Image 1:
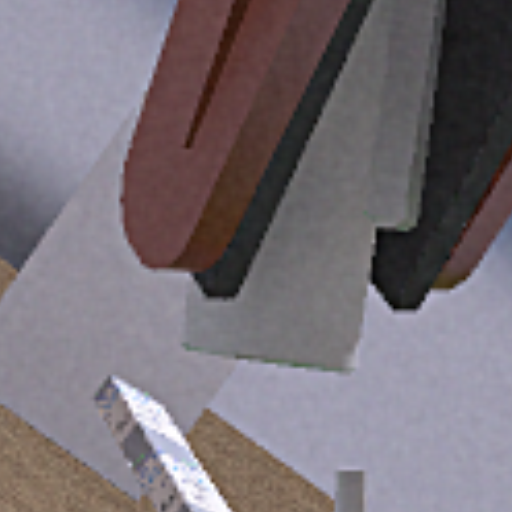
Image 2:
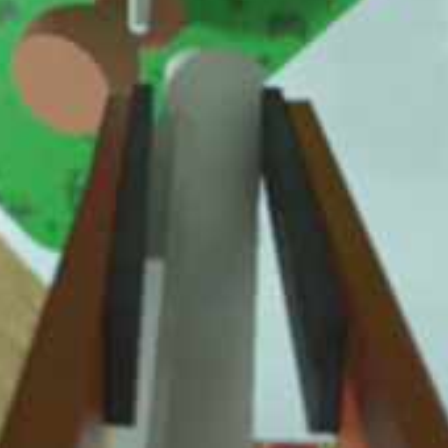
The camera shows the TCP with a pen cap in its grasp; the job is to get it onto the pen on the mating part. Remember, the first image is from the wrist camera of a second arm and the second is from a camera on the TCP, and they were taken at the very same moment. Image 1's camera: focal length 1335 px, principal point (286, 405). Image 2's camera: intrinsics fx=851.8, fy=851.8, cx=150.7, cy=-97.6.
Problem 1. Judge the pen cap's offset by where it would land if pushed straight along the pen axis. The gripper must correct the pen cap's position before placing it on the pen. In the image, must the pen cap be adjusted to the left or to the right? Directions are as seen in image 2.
To the left
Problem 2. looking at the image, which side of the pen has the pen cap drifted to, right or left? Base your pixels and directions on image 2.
right
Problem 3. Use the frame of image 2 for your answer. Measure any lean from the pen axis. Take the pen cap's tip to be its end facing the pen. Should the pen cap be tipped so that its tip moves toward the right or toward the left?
Its tip should move toward the left.
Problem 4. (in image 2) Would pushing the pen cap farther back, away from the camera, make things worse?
No
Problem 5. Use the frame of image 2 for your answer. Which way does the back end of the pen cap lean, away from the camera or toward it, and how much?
Toward the camera, 5 degrees.
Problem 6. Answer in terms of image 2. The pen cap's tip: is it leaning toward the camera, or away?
away
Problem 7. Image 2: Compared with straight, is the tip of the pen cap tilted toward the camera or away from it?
The tip is tilted 5° away from the camera.
